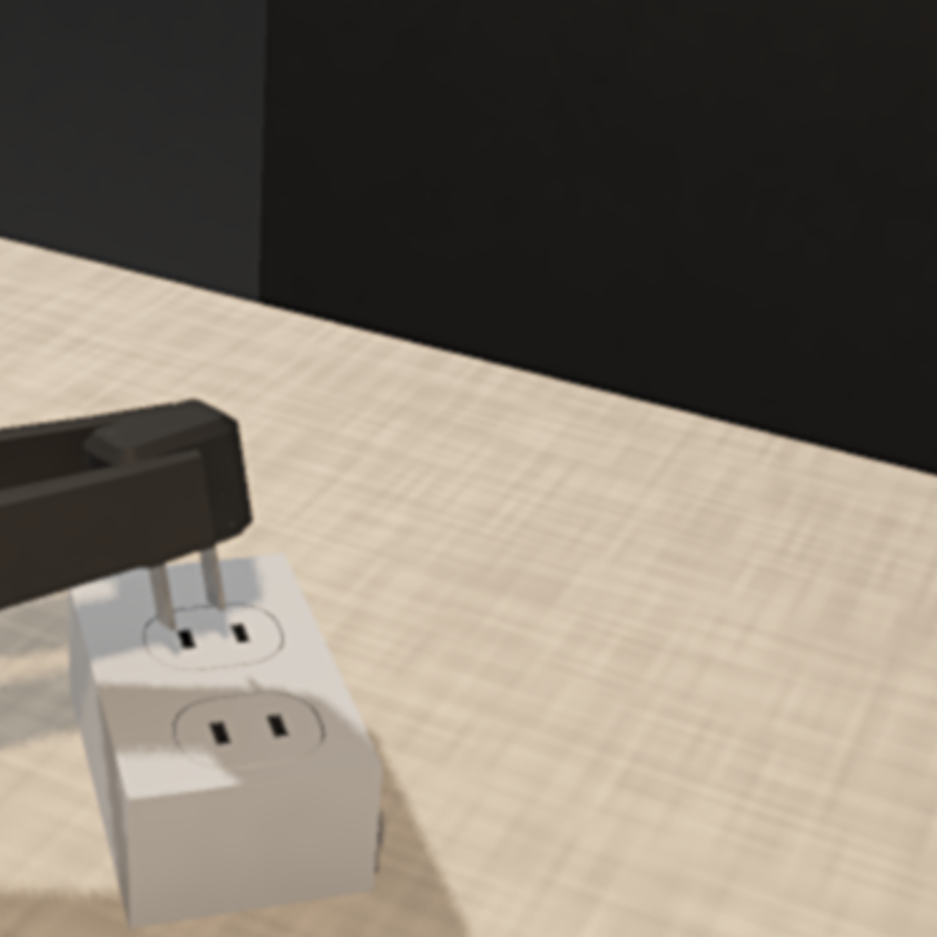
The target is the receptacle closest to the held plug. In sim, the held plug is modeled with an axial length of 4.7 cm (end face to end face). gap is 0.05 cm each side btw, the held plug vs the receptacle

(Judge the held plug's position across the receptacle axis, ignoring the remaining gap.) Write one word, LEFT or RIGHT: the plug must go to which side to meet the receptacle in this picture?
RIGHT

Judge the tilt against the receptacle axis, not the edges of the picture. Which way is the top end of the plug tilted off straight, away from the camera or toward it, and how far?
Away from the camera, 6.4 degrees

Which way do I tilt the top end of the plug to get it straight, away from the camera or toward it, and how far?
Toward the camera, 6.4 degrees

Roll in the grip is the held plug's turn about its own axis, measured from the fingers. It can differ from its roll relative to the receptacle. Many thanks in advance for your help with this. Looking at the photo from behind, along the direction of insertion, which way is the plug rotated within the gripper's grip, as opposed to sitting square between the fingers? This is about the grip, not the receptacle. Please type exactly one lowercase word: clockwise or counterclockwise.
counterclockwise

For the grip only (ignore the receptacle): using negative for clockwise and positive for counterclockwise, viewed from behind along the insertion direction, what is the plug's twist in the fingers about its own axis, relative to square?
17.6°

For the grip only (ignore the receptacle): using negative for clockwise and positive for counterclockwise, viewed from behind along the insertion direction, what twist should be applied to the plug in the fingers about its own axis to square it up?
-17.6°

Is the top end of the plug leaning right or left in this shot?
Left.

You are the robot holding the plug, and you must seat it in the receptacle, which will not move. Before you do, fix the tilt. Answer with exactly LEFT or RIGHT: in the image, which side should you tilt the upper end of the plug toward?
RIGHT

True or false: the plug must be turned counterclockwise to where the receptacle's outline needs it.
False

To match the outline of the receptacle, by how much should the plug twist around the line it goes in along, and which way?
Clockwise, 17.6°.

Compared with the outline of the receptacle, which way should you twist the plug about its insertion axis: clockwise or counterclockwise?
Twist it clockwise.

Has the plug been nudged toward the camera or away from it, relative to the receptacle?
Toward it

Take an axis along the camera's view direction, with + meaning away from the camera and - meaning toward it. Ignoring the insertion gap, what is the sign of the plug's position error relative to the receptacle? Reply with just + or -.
-
